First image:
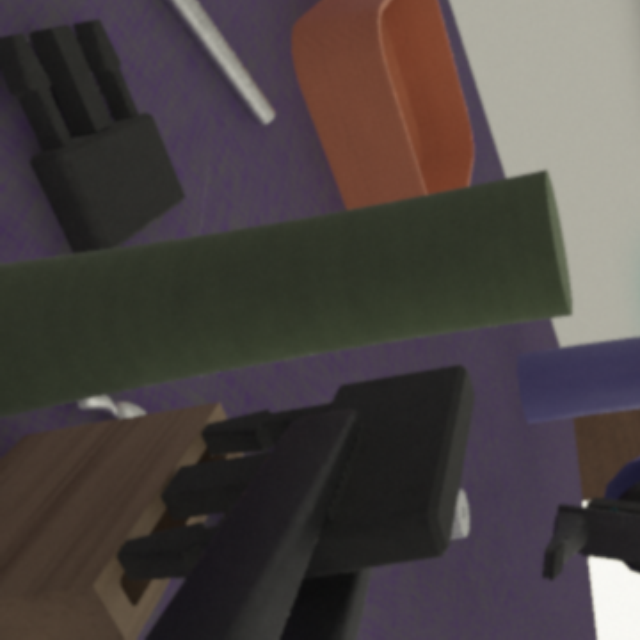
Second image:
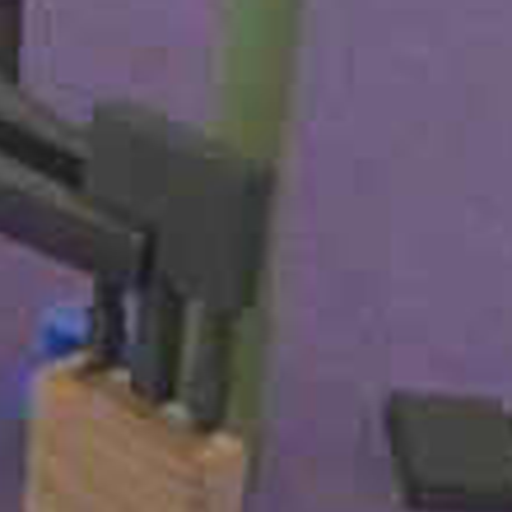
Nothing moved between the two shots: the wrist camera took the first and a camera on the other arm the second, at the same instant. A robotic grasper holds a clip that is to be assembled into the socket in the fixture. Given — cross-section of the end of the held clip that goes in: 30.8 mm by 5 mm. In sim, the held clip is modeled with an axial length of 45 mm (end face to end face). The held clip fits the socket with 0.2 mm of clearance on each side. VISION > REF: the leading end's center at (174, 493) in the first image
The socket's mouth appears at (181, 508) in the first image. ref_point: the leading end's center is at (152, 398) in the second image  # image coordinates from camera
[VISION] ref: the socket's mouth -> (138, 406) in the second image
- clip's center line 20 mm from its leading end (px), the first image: (298, 473)
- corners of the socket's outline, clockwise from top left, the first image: (218, 428), (229, 452), (134, 609), (117, 581)
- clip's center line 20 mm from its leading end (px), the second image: (163, 285)
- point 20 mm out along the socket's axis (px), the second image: (149, 293)
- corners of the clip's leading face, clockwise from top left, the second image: (84, 368), (106, 360), (223, 430), (200, 439)
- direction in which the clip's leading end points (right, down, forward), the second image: [-0.08, 0.89, 0.44]
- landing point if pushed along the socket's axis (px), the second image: (152, 400)
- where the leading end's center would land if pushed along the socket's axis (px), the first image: (172, 493)

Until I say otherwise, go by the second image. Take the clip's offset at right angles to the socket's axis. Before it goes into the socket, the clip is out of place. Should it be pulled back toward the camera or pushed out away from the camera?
Pulled back

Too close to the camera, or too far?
Too far.

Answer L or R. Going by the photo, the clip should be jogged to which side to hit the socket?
L

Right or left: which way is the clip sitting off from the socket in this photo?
right

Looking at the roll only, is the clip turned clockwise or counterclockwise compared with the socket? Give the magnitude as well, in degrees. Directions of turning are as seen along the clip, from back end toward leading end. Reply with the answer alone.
0°

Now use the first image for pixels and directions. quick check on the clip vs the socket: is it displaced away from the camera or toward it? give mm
toward the camera, 2.3 mm

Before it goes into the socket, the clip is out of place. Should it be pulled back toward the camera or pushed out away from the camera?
Pushed out

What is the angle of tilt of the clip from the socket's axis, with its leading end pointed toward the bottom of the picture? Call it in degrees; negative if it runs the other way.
0
